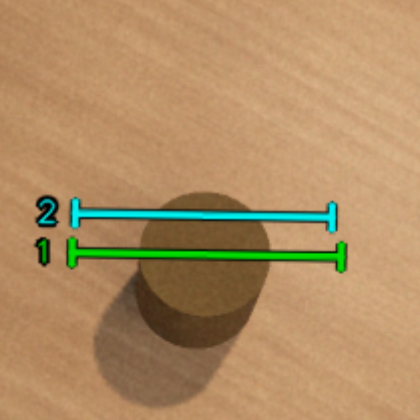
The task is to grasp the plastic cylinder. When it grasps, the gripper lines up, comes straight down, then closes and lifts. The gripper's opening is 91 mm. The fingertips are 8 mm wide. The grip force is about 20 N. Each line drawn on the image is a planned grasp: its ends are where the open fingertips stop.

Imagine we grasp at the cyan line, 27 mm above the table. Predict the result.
A finger catches its edge, and pushes it aside.
